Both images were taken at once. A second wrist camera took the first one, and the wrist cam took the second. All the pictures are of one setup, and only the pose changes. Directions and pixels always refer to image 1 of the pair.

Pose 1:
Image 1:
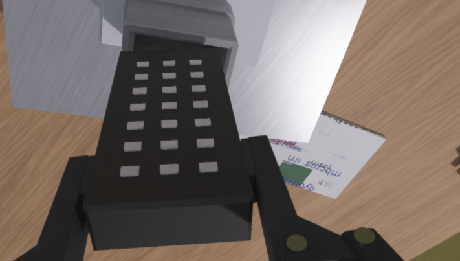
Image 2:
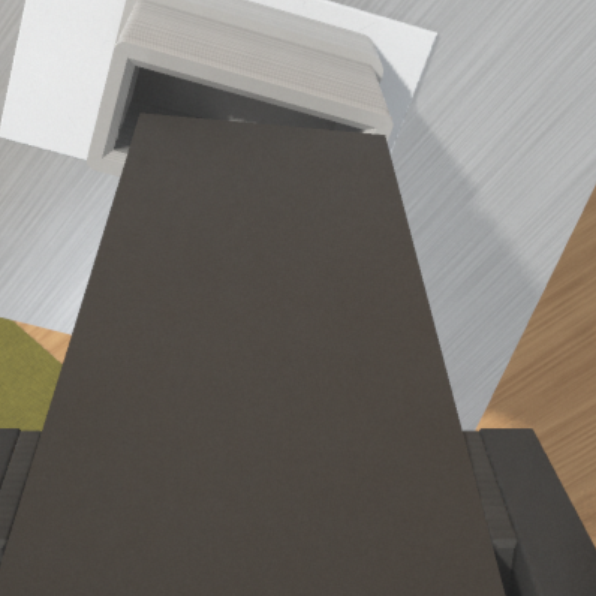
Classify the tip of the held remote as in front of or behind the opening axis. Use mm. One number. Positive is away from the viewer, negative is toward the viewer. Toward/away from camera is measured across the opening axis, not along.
0
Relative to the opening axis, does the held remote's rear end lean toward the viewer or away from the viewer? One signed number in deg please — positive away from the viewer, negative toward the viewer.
-3
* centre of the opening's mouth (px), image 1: (178, 59)
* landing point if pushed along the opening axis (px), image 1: (170, 58)

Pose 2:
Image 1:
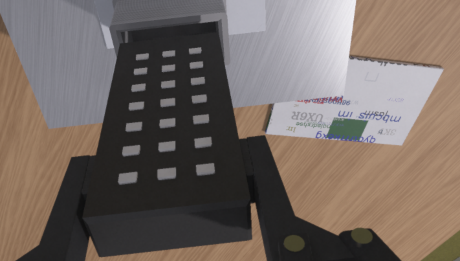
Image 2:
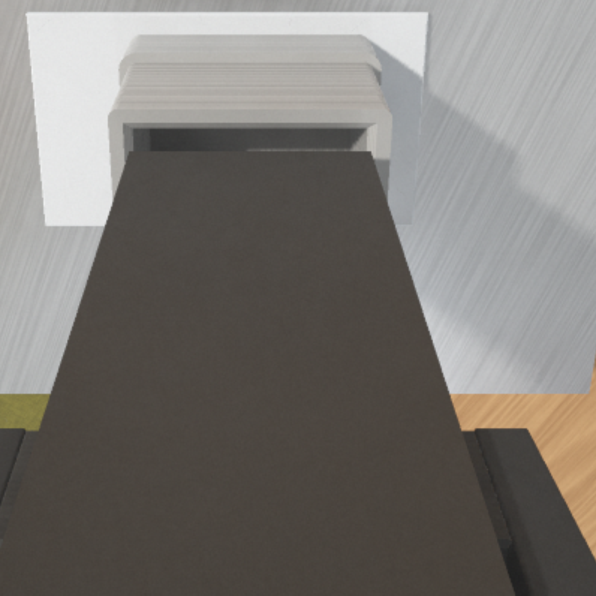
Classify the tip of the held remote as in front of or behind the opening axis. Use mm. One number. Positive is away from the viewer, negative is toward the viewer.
0
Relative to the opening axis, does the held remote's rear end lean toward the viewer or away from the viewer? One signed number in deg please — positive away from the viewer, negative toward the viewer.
0
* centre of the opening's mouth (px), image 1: (172, 46)
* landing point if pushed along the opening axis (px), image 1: (172, 46)

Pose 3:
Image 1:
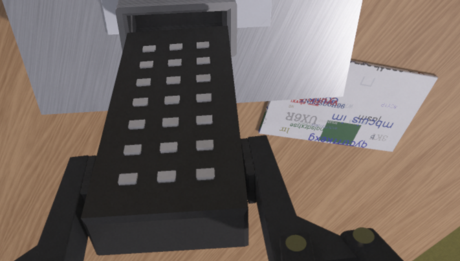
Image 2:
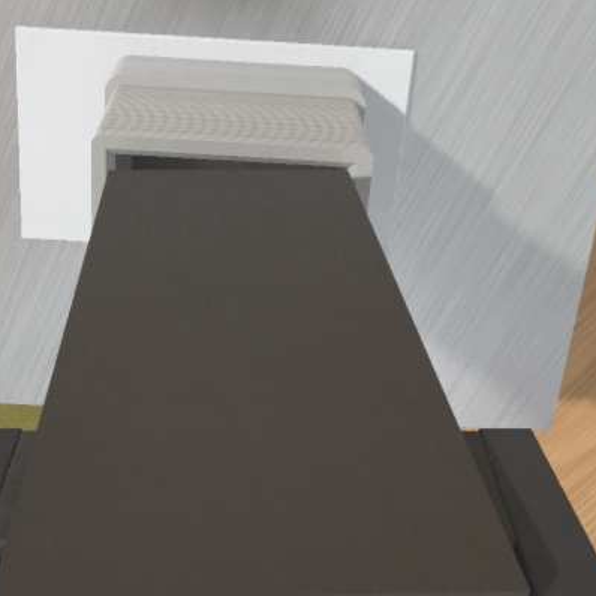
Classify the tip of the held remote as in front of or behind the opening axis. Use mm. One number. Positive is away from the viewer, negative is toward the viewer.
2
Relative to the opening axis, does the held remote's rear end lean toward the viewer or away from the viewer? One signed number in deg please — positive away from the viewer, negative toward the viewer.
3
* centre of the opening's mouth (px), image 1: (178, 33)
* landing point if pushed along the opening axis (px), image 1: (179, 38)

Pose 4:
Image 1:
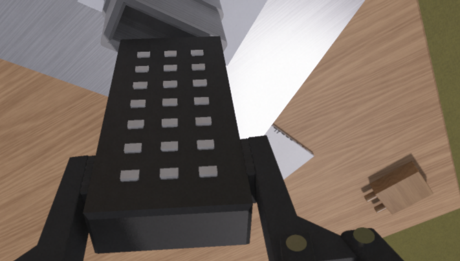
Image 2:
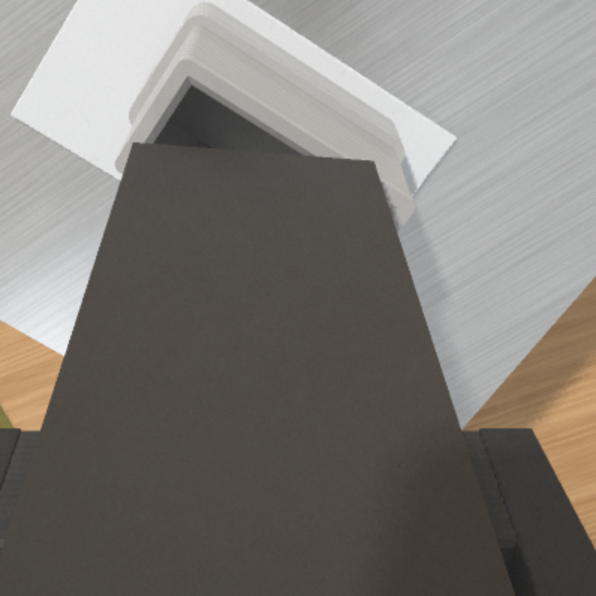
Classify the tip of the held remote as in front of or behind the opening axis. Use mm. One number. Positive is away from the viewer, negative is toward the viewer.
1
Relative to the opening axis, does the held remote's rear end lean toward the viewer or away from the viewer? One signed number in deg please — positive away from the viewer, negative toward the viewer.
-2
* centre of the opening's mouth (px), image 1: (165, 43)
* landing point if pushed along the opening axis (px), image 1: (171, 46)

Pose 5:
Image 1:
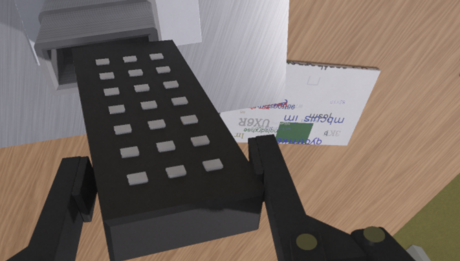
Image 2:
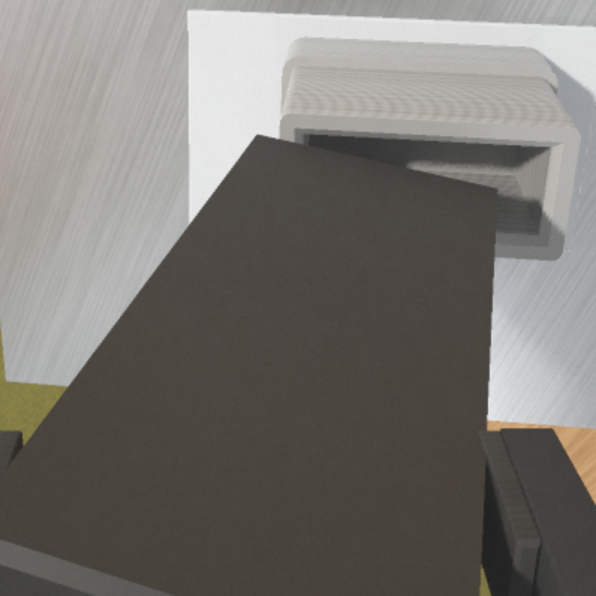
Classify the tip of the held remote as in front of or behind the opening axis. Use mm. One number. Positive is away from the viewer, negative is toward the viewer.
-3
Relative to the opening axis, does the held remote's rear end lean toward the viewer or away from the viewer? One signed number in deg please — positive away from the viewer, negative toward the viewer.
-2
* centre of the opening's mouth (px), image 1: (102, 62)
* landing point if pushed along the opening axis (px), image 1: (124, 56)
